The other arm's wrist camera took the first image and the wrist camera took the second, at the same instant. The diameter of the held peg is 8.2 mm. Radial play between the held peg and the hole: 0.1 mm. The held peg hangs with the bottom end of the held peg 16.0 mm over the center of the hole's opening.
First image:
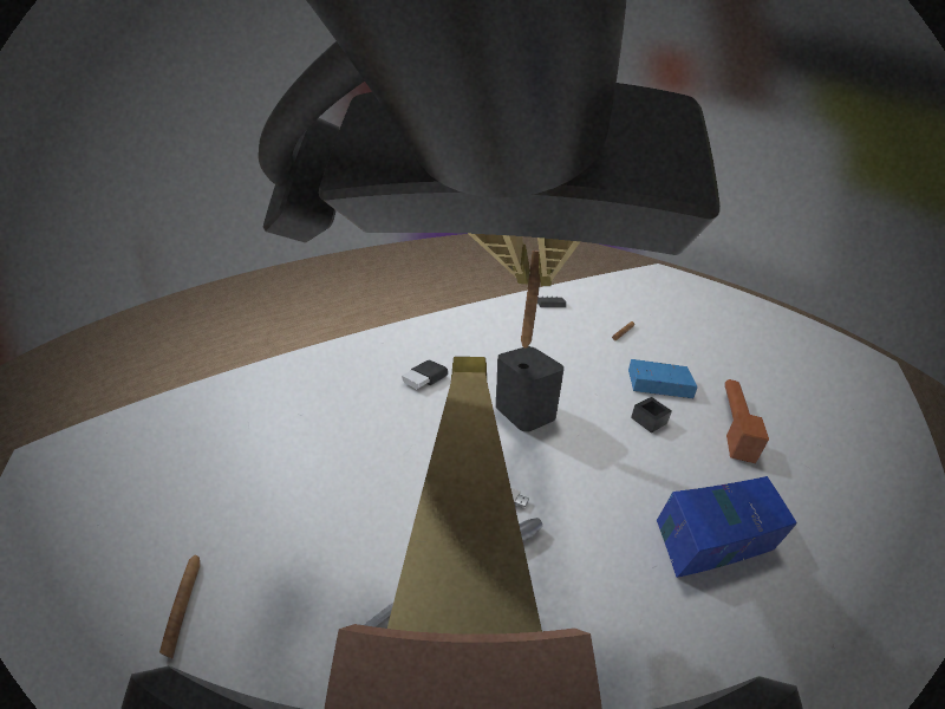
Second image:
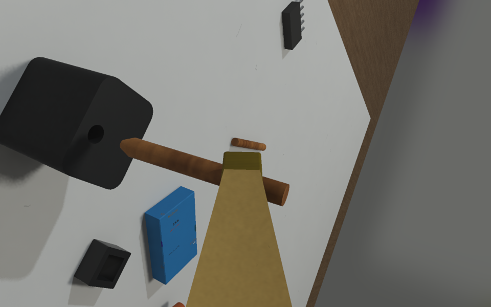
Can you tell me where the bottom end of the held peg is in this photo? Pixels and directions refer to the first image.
(525, 347)
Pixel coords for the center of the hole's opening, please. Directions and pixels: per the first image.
(523, 366)
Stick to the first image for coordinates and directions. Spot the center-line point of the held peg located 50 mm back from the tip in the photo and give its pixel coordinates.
(534, 279)
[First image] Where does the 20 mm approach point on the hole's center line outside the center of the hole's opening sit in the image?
(525, 342)
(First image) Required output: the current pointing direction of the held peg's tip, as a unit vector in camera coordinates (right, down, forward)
[-0.09, 0.93, 0.36]
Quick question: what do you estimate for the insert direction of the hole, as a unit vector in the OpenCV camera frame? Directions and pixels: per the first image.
[0.00, 0.88, 0.47]
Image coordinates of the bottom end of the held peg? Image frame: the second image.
(123, 144)
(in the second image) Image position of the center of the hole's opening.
(95, 134)
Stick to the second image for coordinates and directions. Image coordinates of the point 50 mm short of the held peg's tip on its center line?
(234, 179)
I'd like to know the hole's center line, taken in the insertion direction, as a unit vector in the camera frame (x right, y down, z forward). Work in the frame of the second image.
[-0.85, -0.28, 0.44]
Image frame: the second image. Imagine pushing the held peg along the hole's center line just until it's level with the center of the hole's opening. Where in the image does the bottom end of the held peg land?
(95, 134)
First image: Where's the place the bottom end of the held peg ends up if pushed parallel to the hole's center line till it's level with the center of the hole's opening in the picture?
(523, 366)
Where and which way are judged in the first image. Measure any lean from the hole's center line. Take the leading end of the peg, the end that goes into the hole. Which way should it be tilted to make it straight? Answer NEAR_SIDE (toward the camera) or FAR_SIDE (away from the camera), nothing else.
FAR_SIDE
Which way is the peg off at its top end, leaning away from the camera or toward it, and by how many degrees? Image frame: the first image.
Away from the camera, 7.6°
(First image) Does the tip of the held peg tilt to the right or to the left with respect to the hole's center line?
Left
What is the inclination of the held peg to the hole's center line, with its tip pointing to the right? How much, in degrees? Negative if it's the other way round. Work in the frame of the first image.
-3.7
